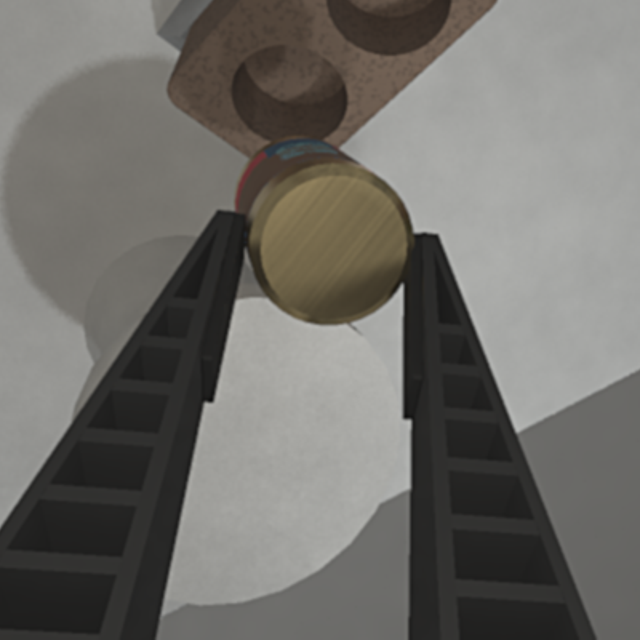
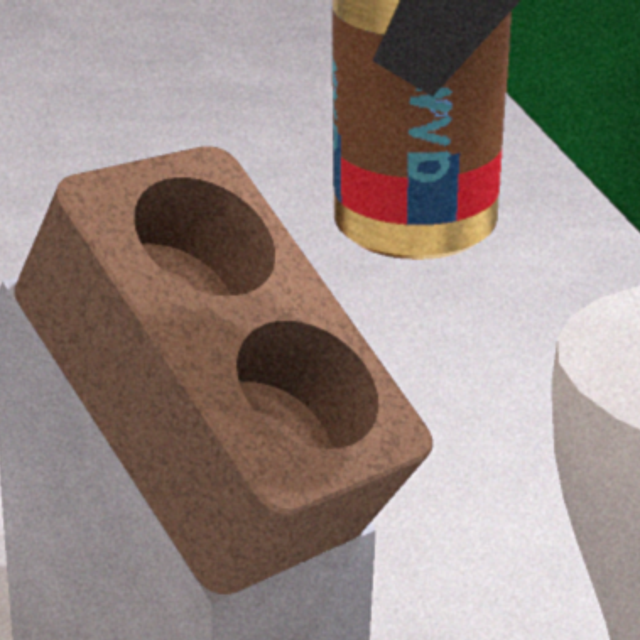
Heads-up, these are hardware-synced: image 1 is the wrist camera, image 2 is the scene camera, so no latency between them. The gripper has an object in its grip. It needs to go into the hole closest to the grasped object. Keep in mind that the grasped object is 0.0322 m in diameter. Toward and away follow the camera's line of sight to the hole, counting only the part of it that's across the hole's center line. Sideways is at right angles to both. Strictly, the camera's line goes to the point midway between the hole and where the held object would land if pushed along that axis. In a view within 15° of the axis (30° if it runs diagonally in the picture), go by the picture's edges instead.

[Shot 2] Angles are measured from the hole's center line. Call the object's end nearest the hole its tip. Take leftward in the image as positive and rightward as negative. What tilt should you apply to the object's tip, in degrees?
30°

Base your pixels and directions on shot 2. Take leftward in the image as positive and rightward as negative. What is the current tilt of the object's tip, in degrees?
-30°

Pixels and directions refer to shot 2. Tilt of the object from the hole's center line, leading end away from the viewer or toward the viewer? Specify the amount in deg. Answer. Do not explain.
Toward, 7°

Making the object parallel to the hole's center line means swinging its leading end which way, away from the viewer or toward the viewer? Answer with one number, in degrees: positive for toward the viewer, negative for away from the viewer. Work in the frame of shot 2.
-7

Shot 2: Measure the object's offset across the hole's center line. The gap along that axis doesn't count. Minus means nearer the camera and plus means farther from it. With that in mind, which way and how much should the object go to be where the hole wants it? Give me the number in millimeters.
-6.9 mm

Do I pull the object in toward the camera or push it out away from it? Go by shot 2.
Pull it in toward the camera, 6.9 mm.
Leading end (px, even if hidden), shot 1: x=298, y=199
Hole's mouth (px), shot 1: x=289, y=97
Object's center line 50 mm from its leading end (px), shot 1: x=331, y=243
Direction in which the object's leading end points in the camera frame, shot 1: [-0.26, -0.23, 0.94]
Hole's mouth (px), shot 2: x=308, y=383
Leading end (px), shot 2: x=415, y=225
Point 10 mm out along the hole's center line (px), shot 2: x=328, y=356
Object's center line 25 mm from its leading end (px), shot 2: x=418, y=104
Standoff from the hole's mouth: 46.7 mm
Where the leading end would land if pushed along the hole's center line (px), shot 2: x=318, y=362
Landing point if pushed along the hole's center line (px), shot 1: x=314, y=101
